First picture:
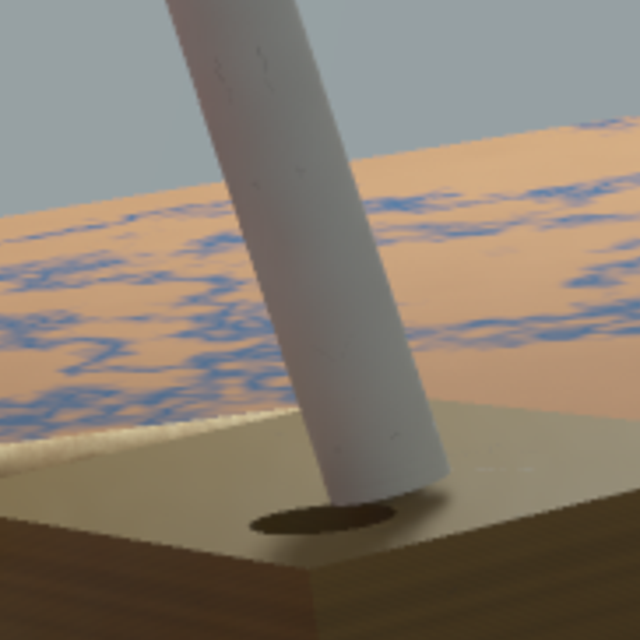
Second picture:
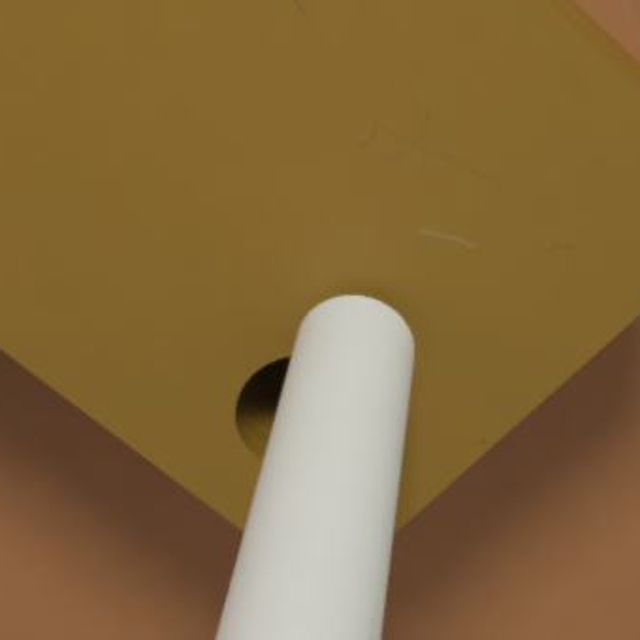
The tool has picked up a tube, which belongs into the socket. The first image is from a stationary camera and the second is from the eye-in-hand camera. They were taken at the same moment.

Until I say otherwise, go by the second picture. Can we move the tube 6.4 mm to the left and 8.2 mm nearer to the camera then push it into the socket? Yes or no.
No. That move goes the wrong way. Tilt the tube's tail end 10° to the right, pivoting on its tip. Shift the tube 6.4 mm to the left and 8.2 mm further from the camera. Then slide it straight in.
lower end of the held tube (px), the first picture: x=390, y=486
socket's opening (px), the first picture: x=322, y=519
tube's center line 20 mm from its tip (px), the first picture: x=328, y=298
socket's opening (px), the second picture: x=302, y=414
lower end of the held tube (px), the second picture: x=355, y=347
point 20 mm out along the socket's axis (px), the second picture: x=309, y=526
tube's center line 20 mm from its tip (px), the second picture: x=334, y=455
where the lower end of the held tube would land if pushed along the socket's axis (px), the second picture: x=354, y=342
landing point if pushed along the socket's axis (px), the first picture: x=392, y=498
